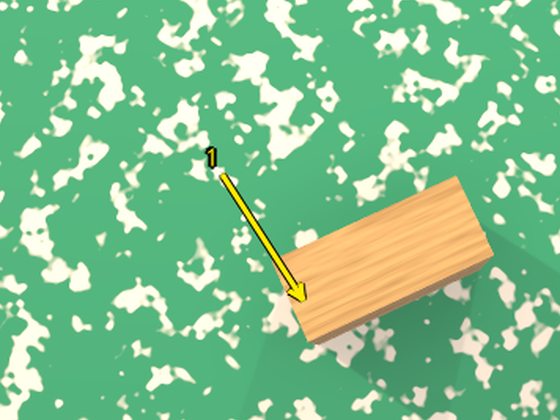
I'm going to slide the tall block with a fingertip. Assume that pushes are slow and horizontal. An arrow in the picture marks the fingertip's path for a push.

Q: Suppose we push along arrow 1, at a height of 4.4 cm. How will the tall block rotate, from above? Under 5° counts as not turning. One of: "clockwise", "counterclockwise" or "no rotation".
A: counterclockwise
